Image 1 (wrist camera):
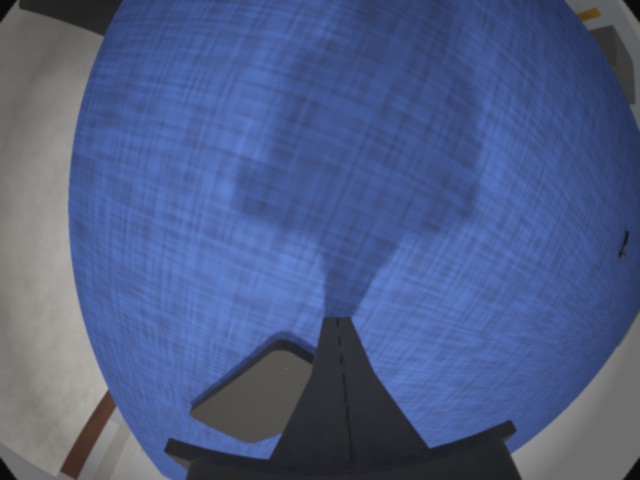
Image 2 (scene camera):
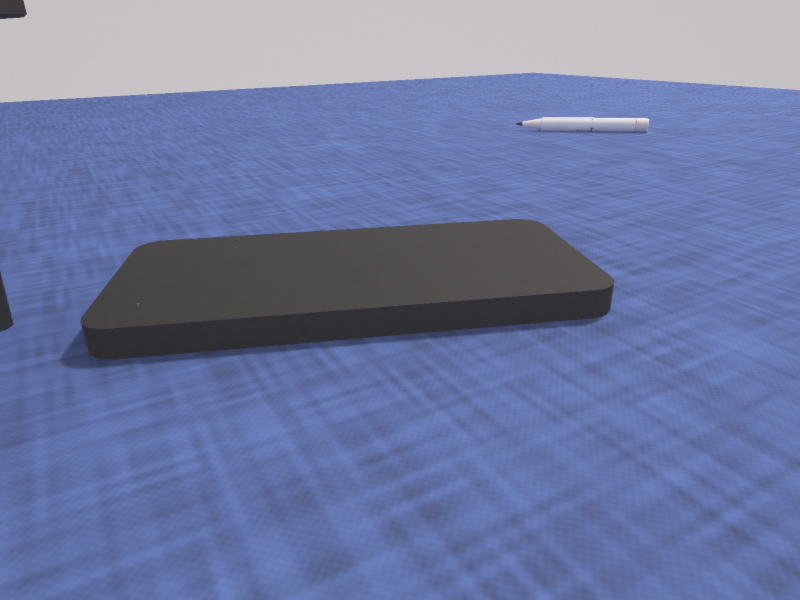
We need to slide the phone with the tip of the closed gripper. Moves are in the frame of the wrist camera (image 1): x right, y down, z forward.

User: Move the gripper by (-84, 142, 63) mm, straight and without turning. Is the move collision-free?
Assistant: No.

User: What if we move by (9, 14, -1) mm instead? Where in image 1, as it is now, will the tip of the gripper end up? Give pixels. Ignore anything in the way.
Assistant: (352, 349)

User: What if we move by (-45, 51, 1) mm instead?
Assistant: (259, 398)

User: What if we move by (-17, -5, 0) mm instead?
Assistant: (302, 315)
